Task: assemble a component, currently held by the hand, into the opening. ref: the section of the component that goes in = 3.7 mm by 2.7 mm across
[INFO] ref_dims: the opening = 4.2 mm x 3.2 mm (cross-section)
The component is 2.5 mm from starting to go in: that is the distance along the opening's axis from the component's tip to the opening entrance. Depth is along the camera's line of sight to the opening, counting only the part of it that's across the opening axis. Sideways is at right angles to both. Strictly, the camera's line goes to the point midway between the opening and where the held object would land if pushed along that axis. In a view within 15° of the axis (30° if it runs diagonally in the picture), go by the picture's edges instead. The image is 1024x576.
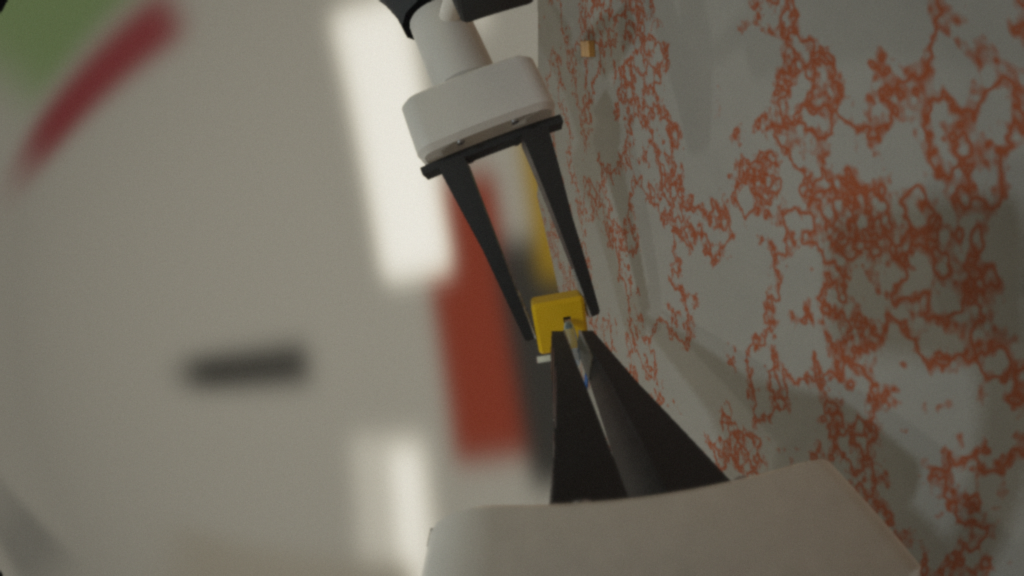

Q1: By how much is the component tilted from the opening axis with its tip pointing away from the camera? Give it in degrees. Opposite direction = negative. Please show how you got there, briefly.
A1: If it were straight, the component would be seen about 22° from end-on
It's seen about 24° from end-on
Its rear end leans 24 - 22 = 2° away from the camera, so its tip points towards the camera
So: -2
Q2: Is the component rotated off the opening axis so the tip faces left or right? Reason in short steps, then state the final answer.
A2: Tip at (567, 320)
30 mm back along its center line: (571, 344)
If it were straight, that would be at (575, 341)
The difference has a component of 5.1 px left
At about 1.96 px/mm, that's 5.1 / 1.96 = 2.6 mm
Its rear end leans asin(2.6 / 30) = 5° that way, so its tip points right
So: right
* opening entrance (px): (567, 319)
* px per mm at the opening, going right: 1.7
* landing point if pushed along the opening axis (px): (567, 319)
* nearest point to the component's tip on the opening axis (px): (567, 320)
